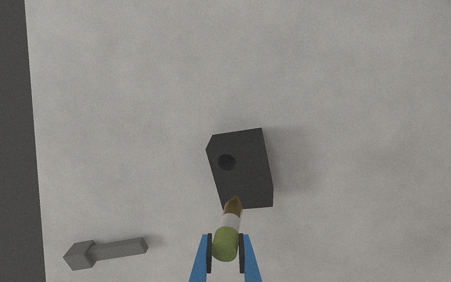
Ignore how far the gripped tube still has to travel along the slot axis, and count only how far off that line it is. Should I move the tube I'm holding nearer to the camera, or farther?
I should move it nearer.
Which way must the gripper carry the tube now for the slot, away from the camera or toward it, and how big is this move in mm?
Toward the camera, 4.2 mm.
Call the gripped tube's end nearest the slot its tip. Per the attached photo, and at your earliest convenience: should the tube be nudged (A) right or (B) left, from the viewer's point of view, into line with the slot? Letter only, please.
B
